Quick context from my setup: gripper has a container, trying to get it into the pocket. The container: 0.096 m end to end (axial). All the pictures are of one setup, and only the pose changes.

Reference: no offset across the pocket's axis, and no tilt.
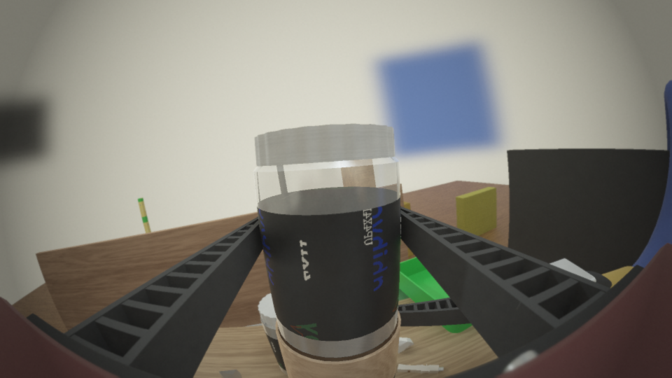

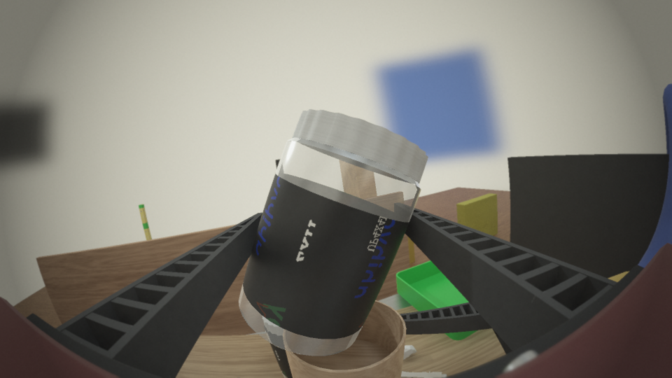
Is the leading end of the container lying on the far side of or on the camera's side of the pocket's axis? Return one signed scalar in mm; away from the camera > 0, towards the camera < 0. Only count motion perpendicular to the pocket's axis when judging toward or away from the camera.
-1
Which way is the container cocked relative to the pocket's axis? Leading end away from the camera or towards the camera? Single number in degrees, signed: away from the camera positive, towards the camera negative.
0.1
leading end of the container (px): (298, 315)
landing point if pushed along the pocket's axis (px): (301, 332)

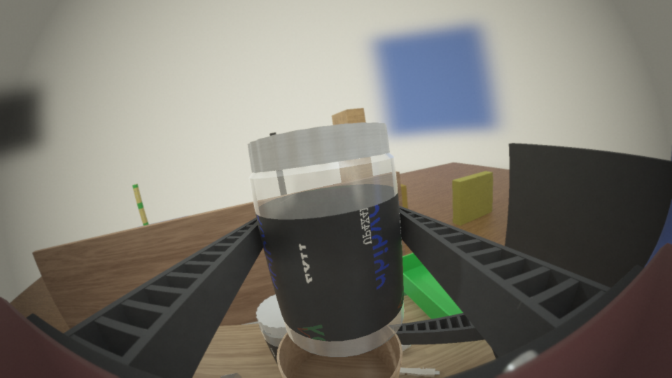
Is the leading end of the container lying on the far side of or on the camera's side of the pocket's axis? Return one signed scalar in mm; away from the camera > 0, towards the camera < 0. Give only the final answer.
12
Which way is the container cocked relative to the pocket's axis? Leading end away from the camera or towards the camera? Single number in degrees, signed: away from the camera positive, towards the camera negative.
-4.3
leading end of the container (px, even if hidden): (344, 316)
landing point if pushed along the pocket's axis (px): (345, 333)

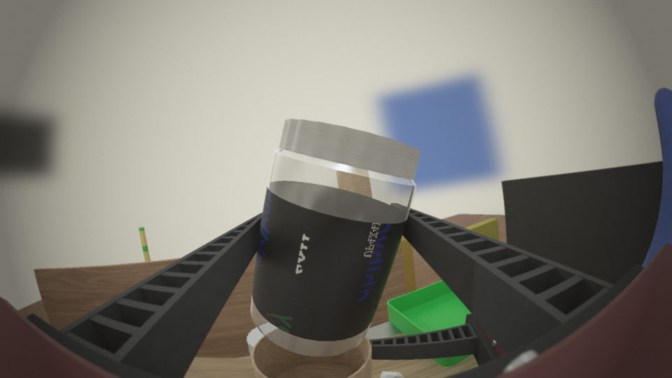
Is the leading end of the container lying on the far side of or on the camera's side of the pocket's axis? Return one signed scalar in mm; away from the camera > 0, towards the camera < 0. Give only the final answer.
3
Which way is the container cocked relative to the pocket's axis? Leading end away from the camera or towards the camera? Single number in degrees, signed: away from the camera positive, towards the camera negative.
11.9
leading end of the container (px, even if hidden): (309, 315)
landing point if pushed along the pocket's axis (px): (313, 345)

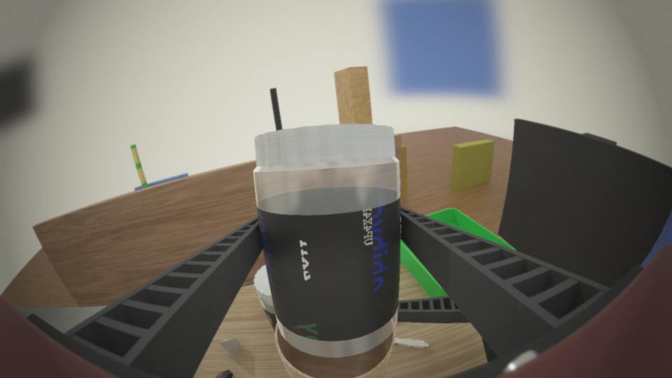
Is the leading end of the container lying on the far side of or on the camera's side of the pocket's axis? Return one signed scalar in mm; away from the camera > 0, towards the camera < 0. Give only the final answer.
2
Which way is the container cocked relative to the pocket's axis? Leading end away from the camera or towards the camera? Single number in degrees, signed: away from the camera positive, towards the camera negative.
-15.4
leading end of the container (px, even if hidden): (337, 317)
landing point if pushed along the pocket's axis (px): (337, 326)

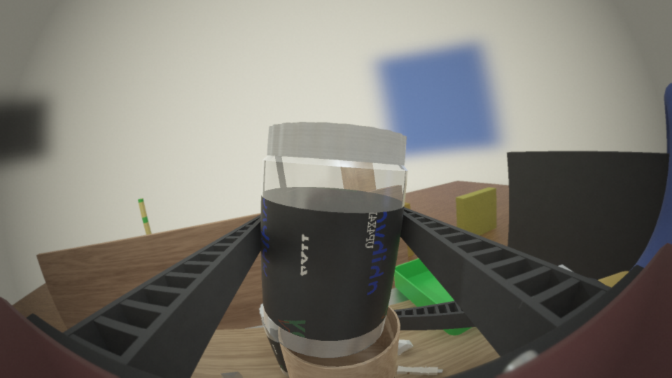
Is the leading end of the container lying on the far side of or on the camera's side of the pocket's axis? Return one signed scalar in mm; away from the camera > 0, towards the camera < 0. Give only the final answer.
-1
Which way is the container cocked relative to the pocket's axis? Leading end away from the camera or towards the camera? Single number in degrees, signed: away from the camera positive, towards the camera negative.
-0.4
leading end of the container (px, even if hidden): (324, 318)
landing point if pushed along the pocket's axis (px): (325, 326)

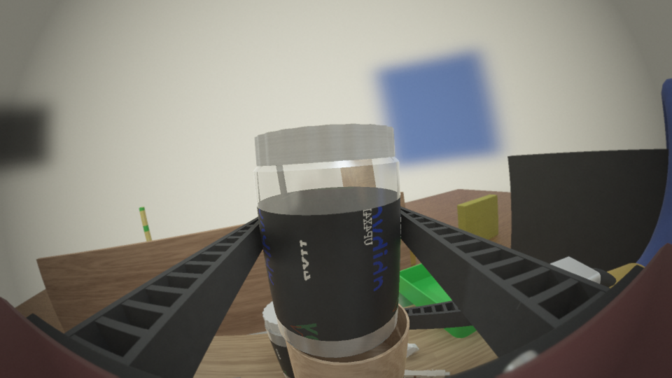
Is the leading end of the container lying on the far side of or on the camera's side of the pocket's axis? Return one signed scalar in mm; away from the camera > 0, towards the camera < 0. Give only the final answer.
1
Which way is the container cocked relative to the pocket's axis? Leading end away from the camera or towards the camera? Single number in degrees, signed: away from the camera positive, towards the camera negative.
2.5
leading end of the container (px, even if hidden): (337, 317)
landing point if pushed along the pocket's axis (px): (337, 319)

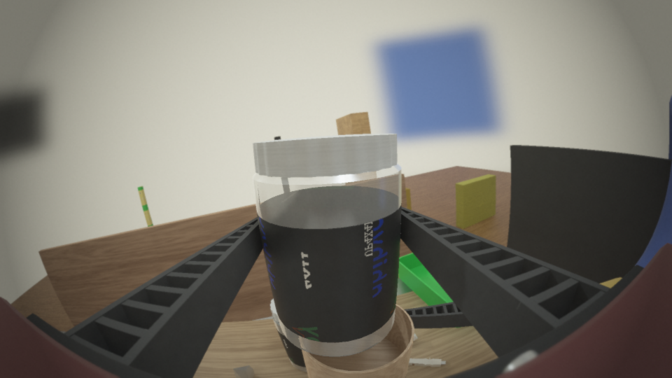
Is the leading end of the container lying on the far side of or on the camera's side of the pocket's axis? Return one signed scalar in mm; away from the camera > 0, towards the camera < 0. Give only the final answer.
-1
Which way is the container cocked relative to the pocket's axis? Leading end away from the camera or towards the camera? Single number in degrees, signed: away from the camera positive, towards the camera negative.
0.9
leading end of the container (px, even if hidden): (337, 315)
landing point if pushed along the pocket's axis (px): (338, 329)
